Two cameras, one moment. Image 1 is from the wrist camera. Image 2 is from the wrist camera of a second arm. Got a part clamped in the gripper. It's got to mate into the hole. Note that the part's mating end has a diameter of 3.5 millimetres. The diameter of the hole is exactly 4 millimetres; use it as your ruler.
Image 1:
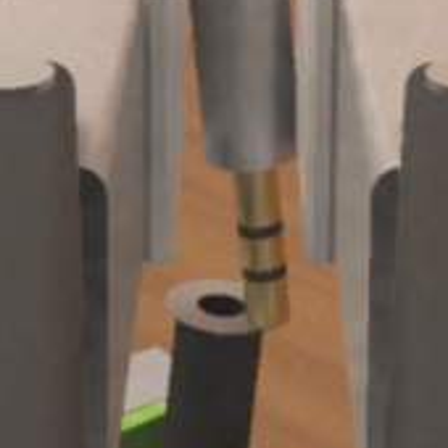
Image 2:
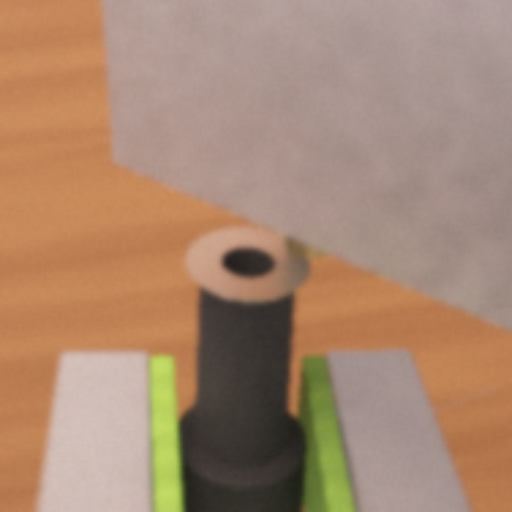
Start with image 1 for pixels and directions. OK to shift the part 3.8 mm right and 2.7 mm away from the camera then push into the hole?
Not yet. That move goes the wrong way. Swing the part's tail end 11.4° right, pivoting on its leading end. Move the part 3.8 mm left and 2.7 mm away from the camera. Then guide it straight in.
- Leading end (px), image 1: [269, 323]
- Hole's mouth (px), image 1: [221, 305]
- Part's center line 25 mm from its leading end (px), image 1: [240, 14]
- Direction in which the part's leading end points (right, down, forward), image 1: [0.08, 0.98, 0.16]
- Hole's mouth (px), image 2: [248, 262]
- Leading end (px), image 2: [308, 248]
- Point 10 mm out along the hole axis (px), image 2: [253, 138]
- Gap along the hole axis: 0.3 mm
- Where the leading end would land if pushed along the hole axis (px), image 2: [308, 252]
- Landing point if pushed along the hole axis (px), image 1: [268, 327]

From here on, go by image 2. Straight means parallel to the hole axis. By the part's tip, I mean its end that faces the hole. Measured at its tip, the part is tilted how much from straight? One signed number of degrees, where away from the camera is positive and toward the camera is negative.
+9.9°

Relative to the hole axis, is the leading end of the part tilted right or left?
Right

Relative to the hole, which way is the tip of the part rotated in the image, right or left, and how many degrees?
Right, 5.7 degrees
